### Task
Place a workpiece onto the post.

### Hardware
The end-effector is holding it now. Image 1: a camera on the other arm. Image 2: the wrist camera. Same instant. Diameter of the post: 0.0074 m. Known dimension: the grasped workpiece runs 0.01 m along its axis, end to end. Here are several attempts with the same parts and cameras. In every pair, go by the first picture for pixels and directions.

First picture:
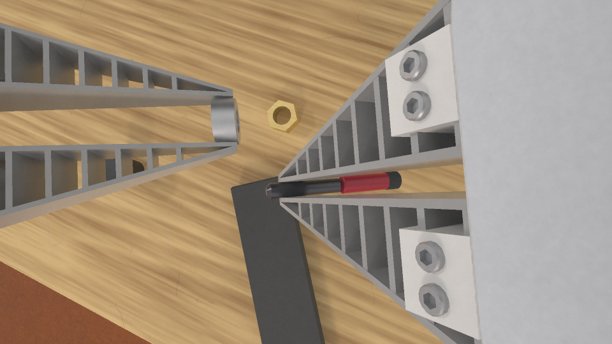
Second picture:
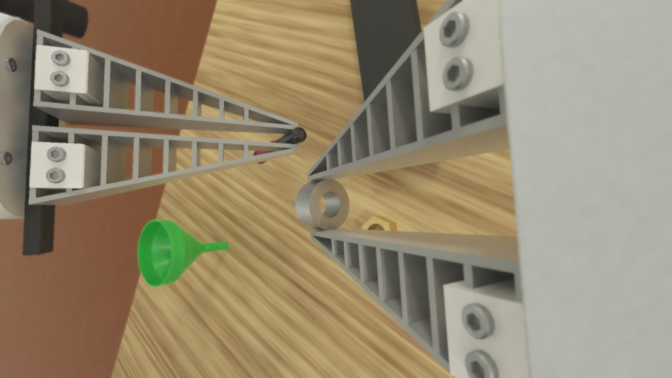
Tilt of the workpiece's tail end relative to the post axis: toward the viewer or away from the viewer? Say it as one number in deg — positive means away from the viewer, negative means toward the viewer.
11
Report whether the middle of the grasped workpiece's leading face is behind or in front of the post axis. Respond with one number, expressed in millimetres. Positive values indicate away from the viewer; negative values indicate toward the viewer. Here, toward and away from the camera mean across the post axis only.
6.7
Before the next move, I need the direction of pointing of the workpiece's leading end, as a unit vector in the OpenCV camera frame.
[0.99, -0.07, 0.11]

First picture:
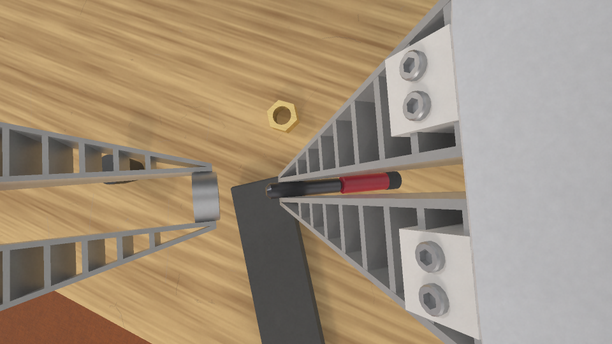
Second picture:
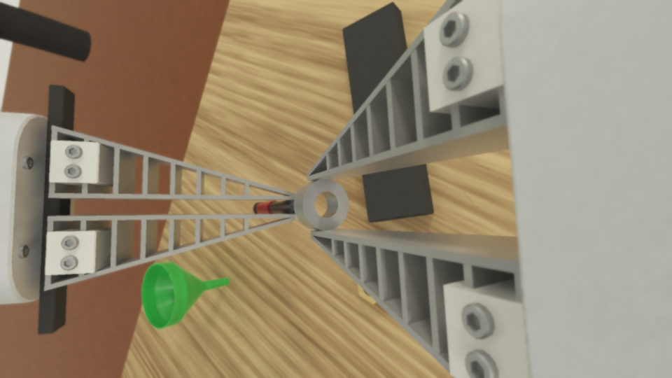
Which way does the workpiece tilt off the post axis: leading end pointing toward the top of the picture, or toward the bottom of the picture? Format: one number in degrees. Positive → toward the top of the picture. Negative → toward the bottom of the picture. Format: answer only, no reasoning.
0
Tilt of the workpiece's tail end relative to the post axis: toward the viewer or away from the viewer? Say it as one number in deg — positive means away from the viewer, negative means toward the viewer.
0
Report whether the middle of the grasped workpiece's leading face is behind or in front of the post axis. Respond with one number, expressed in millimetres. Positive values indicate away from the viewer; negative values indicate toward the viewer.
0.0
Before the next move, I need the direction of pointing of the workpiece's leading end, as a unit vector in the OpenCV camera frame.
[0.95, -0.07, 0.31]
